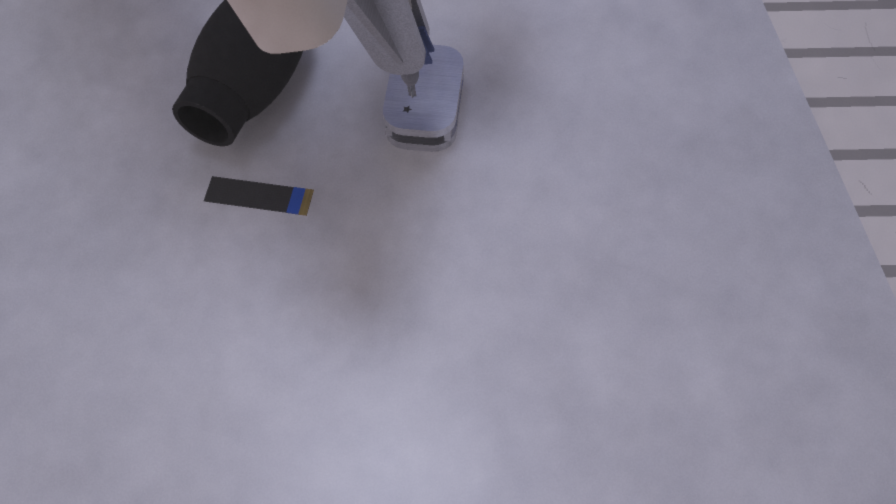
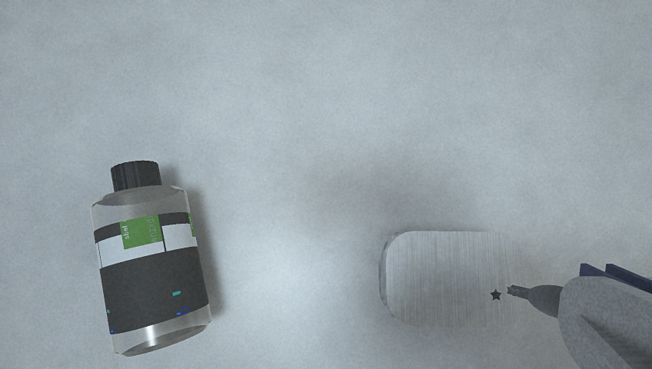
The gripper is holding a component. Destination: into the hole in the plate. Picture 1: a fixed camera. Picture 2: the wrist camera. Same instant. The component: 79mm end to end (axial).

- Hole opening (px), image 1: [407, 109]
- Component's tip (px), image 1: [412, 95]
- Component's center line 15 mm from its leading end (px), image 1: [410, 77]
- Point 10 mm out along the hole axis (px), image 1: [405, 96]
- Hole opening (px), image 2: [496, 295]
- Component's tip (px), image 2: [510, 290]
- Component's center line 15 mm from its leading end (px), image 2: [542, 297]
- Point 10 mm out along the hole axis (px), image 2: [510, 299]
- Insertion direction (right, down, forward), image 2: [-0.02, 0.15, 0.99]
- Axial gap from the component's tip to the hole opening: 11 mm
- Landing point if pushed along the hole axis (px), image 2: [494, 285]
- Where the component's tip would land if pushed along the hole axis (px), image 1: [414, 109]
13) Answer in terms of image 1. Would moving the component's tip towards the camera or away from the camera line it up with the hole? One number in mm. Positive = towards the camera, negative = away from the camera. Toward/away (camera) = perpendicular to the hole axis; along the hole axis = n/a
-1
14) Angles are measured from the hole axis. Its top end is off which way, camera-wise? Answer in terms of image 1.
Toward the camera.
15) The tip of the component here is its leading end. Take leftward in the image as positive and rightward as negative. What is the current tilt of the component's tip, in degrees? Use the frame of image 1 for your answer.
-2°
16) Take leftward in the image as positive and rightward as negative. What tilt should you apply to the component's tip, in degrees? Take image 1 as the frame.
2°
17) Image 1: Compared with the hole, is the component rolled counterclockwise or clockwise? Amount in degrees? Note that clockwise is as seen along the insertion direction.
Clockwise, 20°
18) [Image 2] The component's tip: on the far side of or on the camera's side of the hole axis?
Camera's side
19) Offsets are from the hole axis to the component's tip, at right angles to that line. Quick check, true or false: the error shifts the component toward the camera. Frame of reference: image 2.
True
